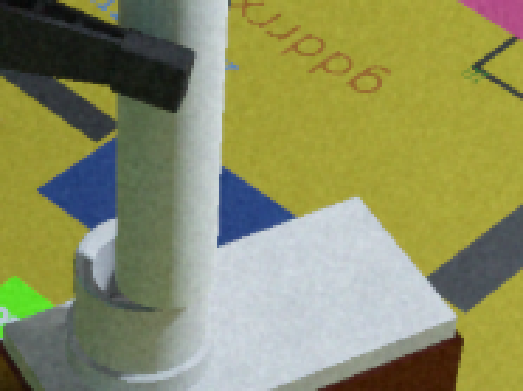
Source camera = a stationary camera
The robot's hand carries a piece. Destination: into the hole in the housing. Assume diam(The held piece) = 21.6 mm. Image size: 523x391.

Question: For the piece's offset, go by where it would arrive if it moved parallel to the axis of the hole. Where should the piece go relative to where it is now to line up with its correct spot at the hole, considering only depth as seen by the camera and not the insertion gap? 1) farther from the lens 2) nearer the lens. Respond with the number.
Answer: 1

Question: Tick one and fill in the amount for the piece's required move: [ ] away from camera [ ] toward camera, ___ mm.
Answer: Away from camera, 8 mm

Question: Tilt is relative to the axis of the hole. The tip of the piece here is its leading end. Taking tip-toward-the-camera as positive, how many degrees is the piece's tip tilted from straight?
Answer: 8.2 degrees

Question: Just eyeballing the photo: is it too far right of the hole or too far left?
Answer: It's too far right.
